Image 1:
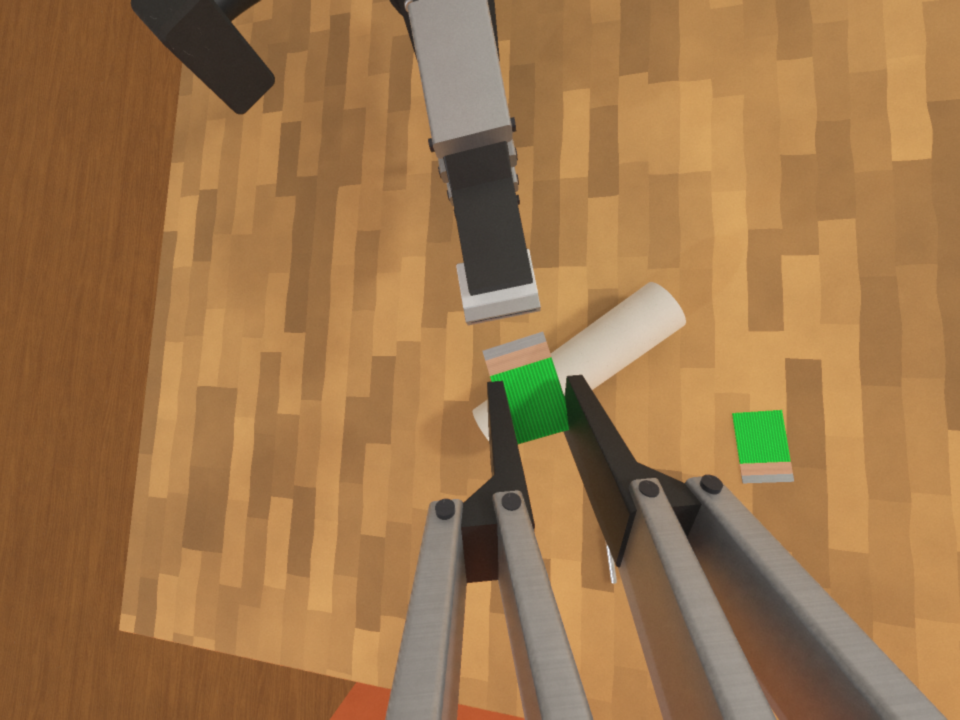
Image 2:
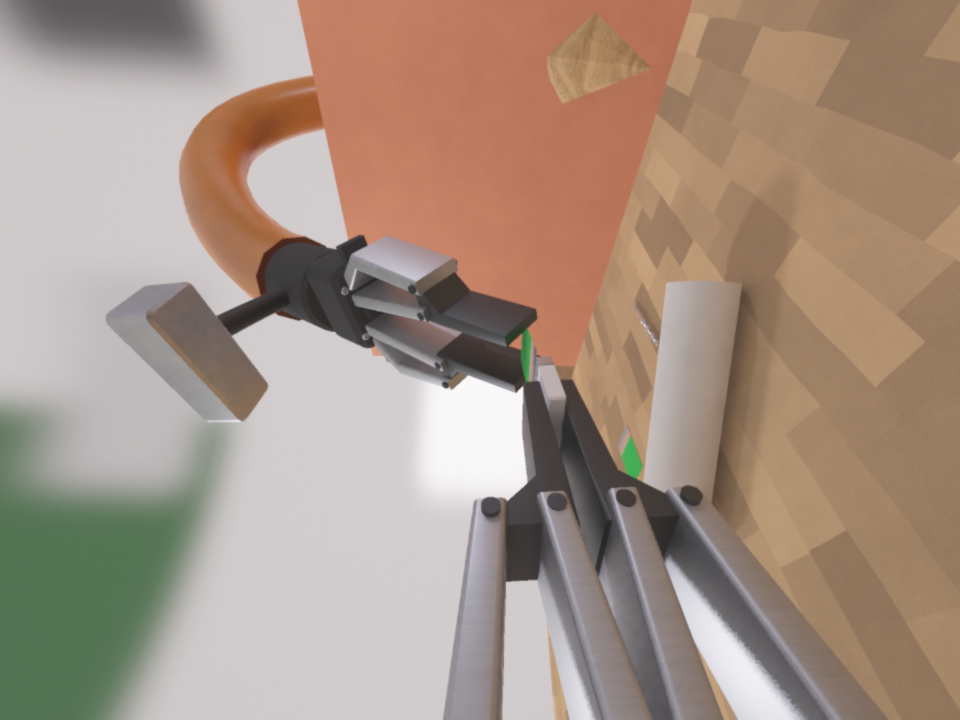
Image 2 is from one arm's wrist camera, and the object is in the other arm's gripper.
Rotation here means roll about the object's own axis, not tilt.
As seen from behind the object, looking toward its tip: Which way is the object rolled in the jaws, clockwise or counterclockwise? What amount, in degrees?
counterclockwise, 12°

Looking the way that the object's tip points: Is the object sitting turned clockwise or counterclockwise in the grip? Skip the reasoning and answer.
counterclockwise

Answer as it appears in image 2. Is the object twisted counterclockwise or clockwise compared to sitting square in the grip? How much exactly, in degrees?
clockwise, 12°

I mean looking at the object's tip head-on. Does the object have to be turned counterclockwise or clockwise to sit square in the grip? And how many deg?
counterclockwise, 12°
